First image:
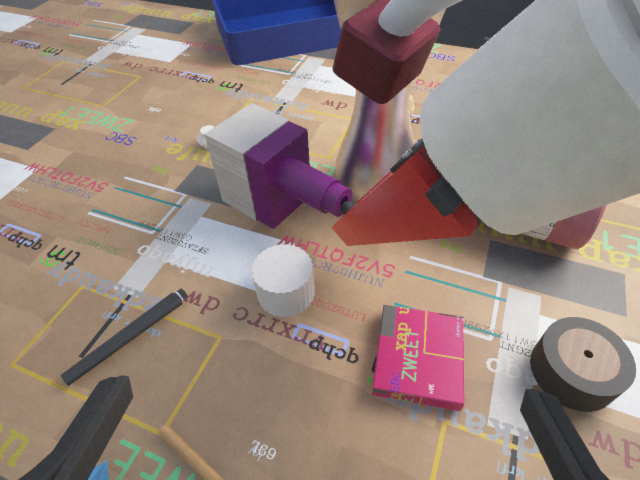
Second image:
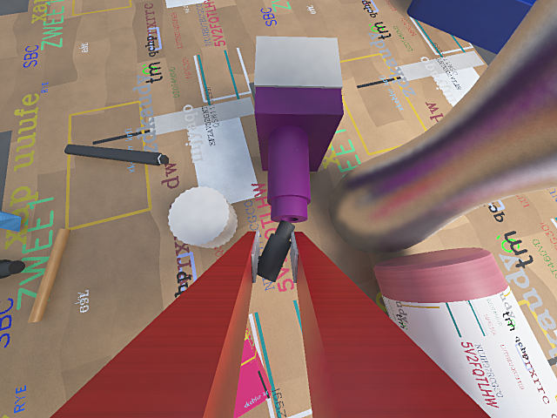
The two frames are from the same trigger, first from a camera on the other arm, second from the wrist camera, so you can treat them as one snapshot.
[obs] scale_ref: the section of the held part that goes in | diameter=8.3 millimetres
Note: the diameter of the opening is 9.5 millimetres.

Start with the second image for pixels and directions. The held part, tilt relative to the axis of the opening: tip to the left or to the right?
Right
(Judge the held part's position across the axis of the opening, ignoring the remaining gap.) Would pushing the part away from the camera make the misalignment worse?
Yes
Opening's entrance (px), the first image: [343, 202]
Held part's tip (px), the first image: [345, 206]
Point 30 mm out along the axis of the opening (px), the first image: [385, 224]
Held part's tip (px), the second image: [288, 223]
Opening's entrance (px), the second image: [289, 219]
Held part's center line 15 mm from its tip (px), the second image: [276, 250]
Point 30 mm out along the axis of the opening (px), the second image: [289, 282]
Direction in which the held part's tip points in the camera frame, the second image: [0.41, -0.88, 0.24]
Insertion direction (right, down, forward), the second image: [0.00, -0.96, 0.28]
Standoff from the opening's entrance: 2 mm
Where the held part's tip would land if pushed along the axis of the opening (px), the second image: [287, 220]
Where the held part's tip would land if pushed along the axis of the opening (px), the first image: [343, 205]
